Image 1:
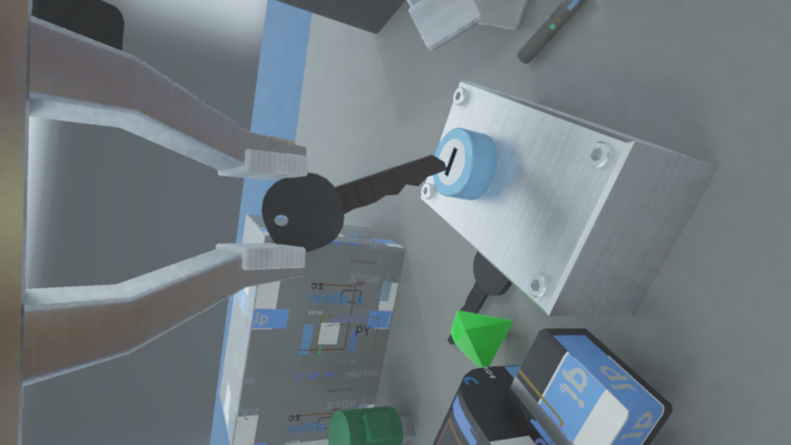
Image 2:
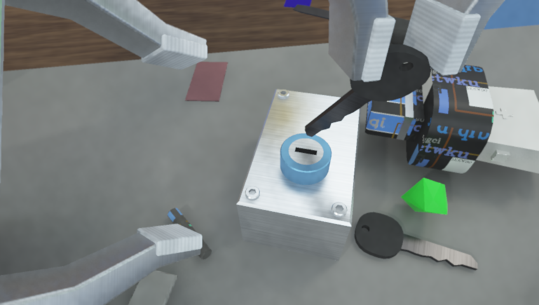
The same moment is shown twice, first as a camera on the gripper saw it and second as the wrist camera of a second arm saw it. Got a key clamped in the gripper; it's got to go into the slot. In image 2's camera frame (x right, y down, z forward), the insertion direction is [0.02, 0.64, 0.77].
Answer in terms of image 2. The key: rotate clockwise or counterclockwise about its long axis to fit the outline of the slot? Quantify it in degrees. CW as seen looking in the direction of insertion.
Clockwise, 13°

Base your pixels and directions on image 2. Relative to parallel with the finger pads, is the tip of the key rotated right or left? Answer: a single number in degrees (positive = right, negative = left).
-21

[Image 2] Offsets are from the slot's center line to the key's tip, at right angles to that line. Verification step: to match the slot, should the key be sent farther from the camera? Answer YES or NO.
NO

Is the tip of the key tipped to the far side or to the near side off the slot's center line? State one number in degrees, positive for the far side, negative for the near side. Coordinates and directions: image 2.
10

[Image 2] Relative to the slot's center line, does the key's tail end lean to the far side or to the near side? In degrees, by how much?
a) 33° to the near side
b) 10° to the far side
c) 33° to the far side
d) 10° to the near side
d

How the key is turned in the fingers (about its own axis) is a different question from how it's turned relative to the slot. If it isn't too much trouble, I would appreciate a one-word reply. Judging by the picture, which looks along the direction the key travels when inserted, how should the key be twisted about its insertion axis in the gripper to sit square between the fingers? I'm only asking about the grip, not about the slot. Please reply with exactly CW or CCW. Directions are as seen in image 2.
CCW
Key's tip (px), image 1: [444, 165]
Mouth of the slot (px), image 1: [451, 162]
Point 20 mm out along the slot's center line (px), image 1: [396, 150]
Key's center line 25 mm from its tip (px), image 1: [367, 191]
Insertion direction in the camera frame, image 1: [0.87, 0.11, 0.47]
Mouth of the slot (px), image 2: [305, 151]
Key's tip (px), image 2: [309, 134]
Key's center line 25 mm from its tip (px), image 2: [348, 105]
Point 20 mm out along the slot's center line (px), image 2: [309, 117]
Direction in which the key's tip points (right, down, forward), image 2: [-0.47, 0.37, 0.80]
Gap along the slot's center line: 5.2 mm
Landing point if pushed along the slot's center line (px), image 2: [308, 142]
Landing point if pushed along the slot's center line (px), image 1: [458, 168]

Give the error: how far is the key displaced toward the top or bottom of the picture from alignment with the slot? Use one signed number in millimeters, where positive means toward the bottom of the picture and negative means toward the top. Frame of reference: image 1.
+1.4 mm

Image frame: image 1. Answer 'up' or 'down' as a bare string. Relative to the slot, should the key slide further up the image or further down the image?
up
